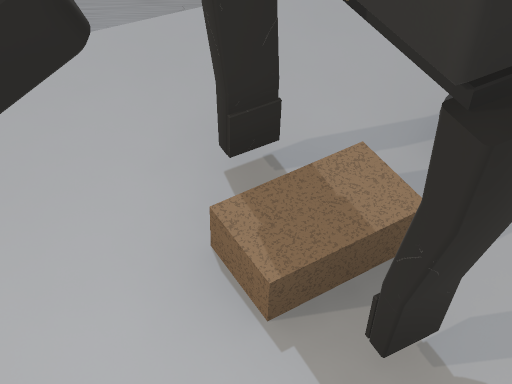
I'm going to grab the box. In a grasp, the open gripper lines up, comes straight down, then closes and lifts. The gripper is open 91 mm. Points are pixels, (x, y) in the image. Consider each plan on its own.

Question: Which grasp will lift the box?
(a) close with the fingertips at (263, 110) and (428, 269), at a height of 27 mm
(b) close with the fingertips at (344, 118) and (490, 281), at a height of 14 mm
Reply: (b)

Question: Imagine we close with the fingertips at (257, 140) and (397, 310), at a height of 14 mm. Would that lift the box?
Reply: Yes

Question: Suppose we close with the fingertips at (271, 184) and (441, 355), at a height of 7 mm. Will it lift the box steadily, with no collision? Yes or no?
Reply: Yes

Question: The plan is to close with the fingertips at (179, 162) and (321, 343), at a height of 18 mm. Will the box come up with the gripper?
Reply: Yes

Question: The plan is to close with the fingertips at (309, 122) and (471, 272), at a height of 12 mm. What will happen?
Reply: It's held firmly, and lifts cleanly.

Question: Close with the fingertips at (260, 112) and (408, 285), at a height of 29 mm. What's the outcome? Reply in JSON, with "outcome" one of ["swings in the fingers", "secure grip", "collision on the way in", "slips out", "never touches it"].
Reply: {"outcome": "never touches it"}

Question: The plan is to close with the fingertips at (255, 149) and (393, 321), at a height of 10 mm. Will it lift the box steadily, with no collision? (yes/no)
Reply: yes
